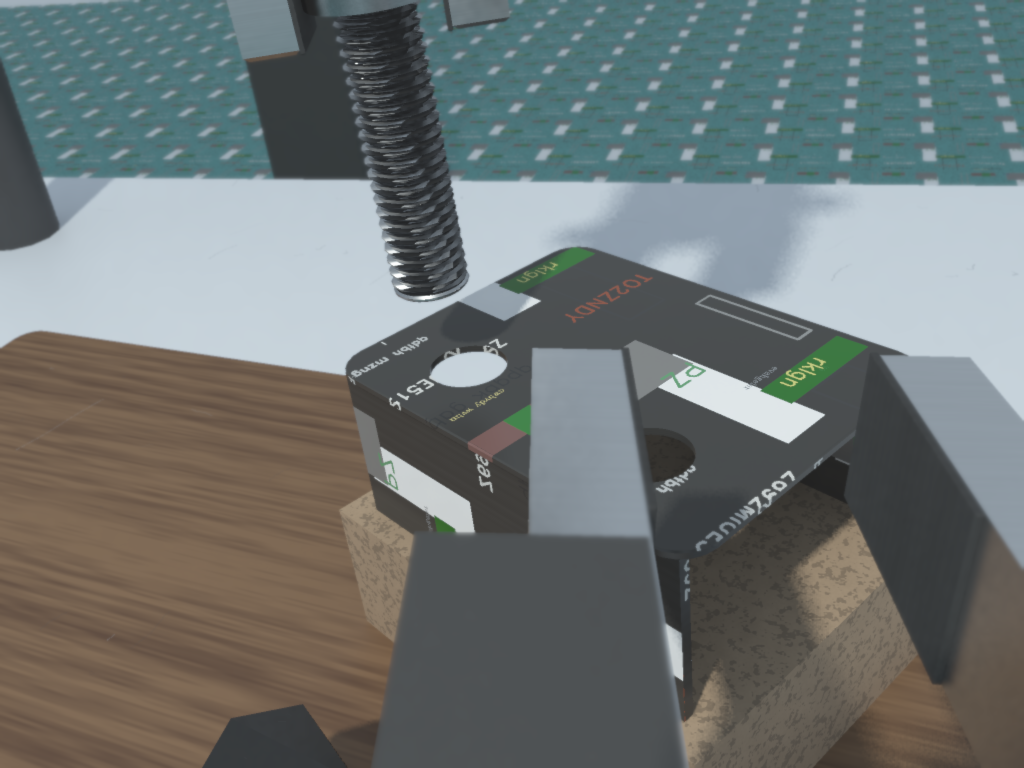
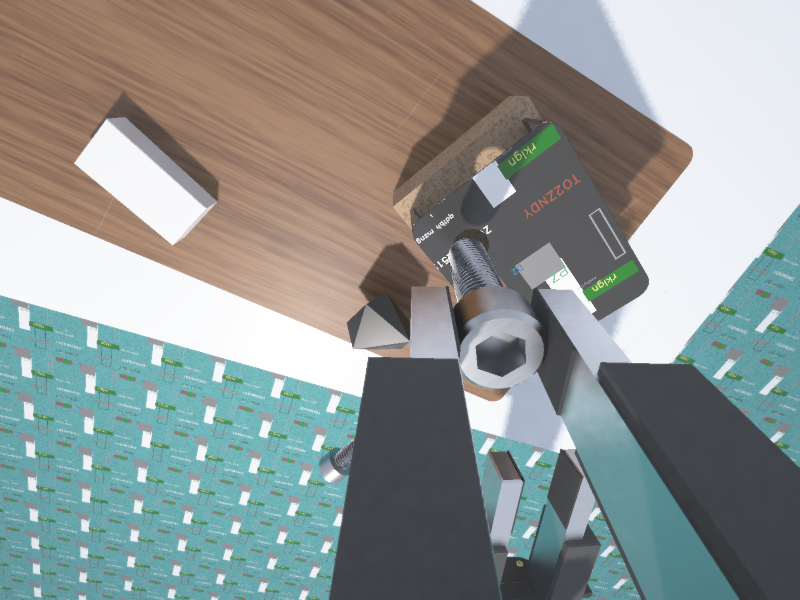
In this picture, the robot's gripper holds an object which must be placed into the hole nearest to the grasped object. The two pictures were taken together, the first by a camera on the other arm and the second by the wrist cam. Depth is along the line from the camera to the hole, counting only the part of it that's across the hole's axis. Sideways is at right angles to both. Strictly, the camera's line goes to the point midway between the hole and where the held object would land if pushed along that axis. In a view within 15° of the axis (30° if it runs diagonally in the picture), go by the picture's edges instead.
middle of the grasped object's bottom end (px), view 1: [431, 284]
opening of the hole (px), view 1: [468, 365]
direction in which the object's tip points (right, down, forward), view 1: [0.14, 0.84, 0.53]
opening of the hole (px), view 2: [470, 246]
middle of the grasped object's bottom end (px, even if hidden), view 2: [466, 255]
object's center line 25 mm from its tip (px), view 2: [473, 274]
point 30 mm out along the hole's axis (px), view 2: [480, 266]
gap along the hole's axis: 23.1 mm
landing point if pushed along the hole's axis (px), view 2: [460, 240]
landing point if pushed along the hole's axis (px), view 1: [444, 362]
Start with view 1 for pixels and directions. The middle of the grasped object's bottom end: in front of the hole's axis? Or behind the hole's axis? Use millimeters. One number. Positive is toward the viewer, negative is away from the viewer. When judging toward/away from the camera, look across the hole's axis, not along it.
-3.7
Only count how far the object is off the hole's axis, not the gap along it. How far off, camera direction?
3.7 mm too far from the camera.
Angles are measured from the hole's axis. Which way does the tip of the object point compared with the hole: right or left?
Right
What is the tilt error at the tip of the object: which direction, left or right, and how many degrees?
Right, 2°
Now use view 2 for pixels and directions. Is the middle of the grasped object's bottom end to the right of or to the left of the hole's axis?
left
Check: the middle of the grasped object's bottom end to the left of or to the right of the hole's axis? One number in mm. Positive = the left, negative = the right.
4.1
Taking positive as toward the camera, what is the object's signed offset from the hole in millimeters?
+5.8 mm
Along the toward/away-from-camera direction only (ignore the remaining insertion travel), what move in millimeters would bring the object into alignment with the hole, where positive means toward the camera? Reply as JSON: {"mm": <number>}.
{"mm": -5.8}
